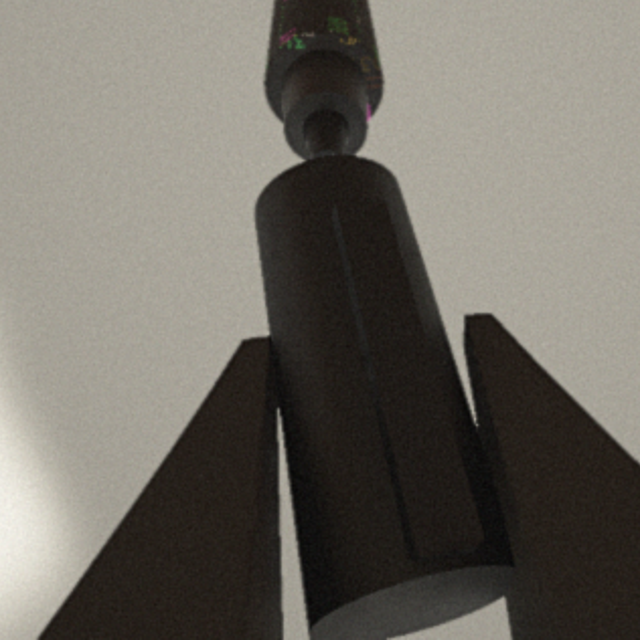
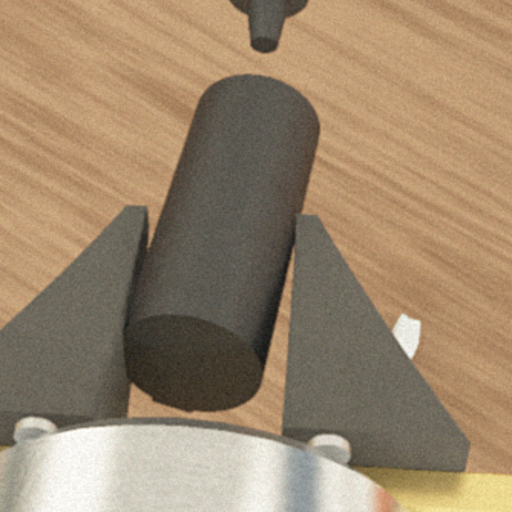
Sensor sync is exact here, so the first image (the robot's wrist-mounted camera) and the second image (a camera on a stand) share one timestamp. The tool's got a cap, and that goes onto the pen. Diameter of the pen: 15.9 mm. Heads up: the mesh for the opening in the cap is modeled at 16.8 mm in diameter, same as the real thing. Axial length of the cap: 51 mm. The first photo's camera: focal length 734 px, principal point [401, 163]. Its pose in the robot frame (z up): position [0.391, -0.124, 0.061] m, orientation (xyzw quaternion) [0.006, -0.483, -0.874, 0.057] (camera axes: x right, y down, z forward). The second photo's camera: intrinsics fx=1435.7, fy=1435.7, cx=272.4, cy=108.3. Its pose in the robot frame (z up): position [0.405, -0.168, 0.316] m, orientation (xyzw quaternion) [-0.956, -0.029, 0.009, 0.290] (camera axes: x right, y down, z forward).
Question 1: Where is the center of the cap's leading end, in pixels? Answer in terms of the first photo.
[328, 205]
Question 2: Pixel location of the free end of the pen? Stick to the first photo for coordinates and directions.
[327, 163]
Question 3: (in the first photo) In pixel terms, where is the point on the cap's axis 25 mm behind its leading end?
[364, 364]
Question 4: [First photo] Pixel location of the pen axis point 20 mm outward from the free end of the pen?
[330, 240]
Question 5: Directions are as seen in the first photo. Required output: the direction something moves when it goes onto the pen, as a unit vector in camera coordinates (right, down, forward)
[-0.10, -0.53, 0.84]
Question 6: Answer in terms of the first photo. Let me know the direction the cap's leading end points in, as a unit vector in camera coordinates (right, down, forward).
[-0.23, -0.71, 0.67]
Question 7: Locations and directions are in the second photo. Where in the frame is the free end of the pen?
[264, 45]
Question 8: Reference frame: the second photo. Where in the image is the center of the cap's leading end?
[258, 121]
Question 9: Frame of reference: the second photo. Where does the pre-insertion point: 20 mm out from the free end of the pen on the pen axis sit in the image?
[256, 145]
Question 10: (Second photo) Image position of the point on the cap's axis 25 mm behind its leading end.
[227, 231]
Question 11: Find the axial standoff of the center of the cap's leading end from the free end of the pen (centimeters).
1.4
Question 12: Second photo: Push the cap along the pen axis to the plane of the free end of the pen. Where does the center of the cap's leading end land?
[263, 51]
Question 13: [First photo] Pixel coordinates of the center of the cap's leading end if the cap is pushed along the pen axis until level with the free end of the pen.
[326, 153]
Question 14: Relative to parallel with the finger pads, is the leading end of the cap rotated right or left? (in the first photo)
left
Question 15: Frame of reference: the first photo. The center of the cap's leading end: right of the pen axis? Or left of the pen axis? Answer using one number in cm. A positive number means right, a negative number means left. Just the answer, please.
0.0
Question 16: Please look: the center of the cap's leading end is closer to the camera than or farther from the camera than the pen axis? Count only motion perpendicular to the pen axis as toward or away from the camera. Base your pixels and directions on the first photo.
closer
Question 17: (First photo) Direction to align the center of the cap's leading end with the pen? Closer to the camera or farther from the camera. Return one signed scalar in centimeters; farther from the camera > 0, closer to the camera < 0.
0.2
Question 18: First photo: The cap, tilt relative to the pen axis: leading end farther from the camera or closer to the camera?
closer
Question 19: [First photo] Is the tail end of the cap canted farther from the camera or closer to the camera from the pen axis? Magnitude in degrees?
14° farther
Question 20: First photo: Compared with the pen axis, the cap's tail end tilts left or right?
right
